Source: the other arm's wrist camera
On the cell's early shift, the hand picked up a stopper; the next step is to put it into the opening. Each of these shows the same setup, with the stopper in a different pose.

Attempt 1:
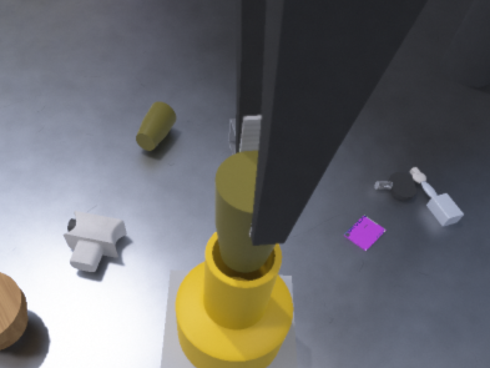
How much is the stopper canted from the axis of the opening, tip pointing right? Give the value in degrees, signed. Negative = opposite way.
0
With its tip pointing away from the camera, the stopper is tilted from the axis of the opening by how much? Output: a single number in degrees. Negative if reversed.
0
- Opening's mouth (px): (243, 253)
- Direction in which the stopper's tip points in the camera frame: [-0.01, 0.49, 0.87]

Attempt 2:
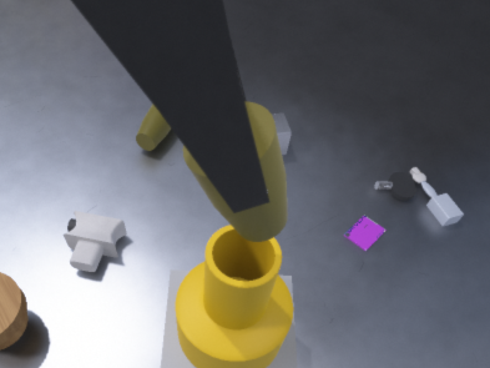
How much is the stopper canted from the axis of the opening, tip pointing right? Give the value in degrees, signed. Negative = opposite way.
+20
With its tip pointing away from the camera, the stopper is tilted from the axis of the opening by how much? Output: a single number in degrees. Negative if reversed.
+8
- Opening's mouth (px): (243, 253)
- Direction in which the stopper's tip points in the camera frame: [0.35, 0.42, 0.84]

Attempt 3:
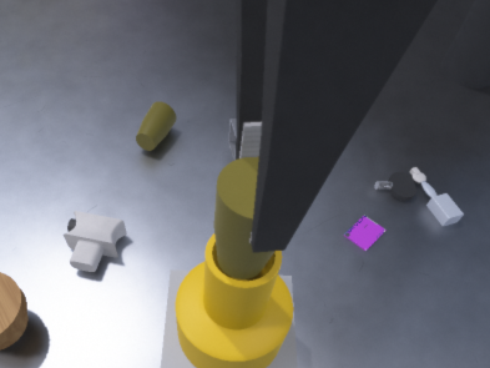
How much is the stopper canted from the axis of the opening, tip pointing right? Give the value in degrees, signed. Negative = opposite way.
-2
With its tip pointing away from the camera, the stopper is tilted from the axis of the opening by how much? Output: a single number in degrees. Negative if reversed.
-1
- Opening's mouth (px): (243, 253)
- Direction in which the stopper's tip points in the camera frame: [-0.05, 0.51, 0.86]

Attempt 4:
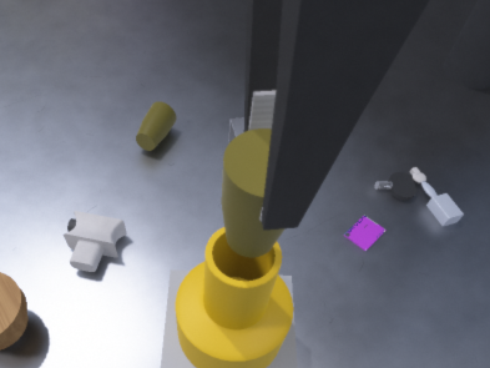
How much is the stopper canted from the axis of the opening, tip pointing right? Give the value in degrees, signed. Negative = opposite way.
-1
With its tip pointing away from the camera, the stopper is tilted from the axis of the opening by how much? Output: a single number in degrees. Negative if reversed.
+3
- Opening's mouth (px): (243, 253)
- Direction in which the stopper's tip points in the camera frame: [-0.02, 0.44, 0.90]

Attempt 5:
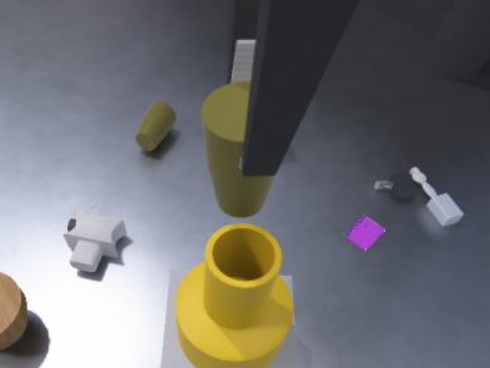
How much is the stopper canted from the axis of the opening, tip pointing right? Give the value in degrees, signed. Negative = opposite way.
+4
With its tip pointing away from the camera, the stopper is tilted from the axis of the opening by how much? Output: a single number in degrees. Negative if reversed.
+2
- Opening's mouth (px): (243, 253)
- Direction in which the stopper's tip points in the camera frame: [0.05, 0.47, 0.88]

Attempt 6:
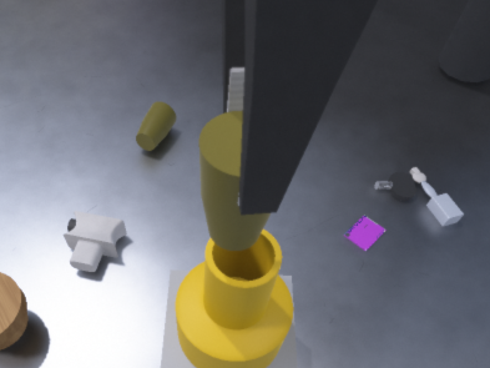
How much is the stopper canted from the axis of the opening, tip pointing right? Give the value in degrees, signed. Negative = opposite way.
0
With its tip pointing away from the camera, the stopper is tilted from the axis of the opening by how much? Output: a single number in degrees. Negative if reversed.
0
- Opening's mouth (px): (243, 253)
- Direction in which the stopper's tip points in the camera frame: [-0.01, 0.49, 0.87]

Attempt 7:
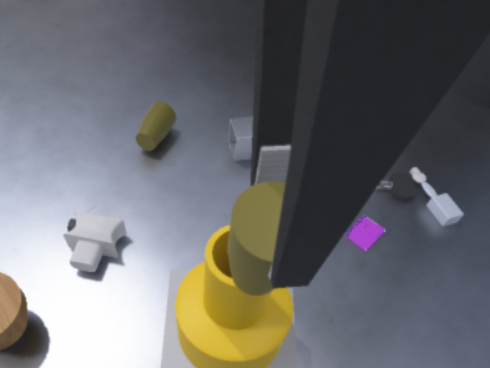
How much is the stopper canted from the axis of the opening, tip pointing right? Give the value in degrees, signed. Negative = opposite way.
-3
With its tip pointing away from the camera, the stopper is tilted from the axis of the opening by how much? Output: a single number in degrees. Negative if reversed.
+9
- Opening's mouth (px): (243, 253)
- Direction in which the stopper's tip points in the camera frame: [-0.03, 0.35, 0.94]

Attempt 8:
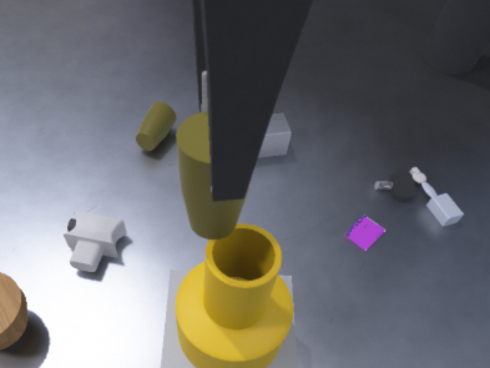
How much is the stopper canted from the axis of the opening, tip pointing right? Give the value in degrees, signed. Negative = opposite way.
+1
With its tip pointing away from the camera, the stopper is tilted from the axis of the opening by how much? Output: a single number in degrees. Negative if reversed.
-4
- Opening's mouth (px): (243, 253)
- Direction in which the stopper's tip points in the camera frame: [-0.01, 0.55, 0.84]
